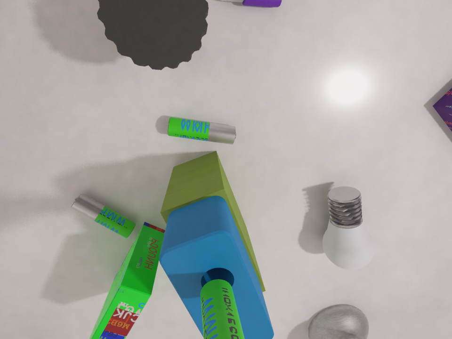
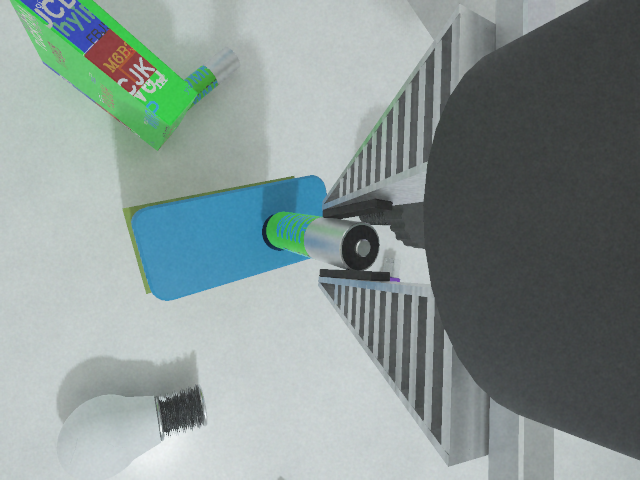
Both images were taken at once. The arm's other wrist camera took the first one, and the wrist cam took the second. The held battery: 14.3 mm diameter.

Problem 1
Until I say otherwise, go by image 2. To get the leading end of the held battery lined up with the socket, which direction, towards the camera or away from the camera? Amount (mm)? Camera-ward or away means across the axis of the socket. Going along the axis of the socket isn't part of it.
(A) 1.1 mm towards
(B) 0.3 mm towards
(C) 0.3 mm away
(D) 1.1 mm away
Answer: D
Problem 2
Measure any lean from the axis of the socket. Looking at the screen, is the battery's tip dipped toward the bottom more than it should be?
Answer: No
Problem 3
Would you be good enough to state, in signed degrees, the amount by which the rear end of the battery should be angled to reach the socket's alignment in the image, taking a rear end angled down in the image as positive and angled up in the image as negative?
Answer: -3°
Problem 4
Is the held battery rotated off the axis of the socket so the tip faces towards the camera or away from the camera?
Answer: towards
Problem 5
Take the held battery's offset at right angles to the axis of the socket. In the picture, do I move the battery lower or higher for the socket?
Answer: Move it lower in the picture.
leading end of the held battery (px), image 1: (216,292)
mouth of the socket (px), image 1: (217,281)
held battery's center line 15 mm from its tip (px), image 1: (221,320)
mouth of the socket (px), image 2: (280,231)
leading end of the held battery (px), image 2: (282,229)
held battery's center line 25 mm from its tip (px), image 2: (315,237)
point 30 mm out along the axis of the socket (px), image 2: (312,235)
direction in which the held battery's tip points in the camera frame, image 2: [-0.52, -0.12, 0.84]
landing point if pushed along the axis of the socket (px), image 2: (277,229)
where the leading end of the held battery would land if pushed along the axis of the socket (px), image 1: (215,283)
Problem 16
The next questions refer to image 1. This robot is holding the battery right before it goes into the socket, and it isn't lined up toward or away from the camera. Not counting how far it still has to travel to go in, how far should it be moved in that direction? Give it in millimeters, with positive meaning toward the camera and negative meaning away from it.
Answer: +1.0 mm
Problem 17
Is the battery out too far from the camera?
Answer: Yes
